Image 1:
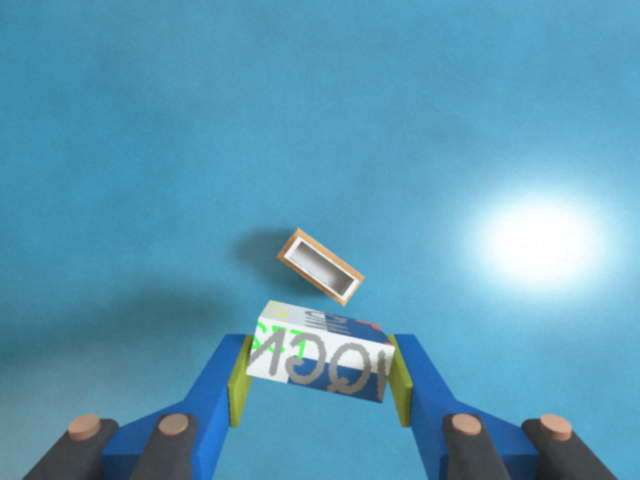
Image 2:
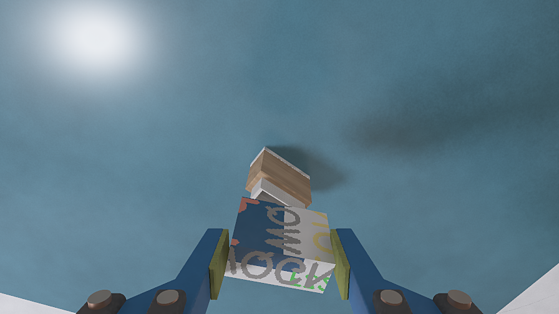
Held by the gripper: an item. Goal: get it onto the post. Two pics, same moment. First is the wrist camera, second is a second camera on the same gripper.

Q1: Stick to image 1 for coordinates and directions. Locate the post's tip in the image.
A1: (321, 268)
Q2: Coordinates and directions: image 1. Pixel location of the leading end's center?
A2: (318, 334)
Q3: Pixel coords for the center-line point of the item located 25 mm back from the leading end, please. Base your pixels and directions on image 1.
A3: (320, 359)
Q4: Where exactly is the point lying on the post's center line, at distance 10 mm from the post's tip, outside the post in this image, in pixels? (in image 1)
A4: (322, 270)
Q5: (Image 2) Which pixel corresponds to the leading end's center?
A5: (280, 218)
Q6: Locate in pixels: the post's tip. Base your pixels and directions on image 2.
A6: (278, 208)
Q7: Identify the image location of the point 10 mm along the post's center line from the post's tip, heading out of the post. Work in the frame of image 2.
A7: (277, 220)
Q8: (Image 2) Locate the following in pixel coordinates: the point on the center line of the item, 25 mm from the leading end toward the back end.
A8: (278, 268)
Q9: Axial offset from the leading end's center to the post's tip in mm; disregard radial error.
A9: 29.9 mm
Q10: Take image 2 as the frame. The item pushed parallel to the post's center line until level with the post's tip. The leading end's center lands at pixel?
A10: (282, 178)
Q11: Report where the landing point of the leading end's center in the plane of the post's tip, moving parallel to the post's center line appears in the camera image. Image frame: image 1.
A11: (316, 315)
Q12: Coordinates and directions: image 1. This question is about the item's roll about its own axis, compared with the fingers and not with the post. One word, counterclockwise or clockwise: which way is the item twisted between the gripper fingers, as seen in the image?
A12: clockwise
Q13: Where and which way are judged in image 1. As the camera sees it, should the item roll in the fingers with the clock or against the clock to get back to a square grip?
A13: against the clock
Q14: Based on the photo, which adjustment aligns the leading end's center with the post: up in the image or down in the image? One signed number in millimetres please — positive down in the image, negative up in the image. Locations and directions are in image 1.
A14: -17.9
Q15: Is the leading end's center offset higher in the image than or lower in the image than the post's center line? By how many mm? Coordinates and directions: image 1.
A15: lower, 17.9 mm
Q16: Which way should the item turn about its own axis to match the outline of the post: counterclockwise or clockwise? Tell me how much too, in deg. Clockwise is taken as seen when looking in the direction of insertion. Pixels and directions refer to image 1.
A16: clockwise, 23.6°
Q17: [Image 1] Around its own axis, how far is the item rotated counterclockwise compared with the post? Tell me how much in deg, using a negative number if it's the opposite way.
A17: +23.6
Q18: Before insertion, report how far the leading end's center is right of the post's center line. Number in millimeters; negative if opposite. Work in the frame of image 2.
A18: +1.4
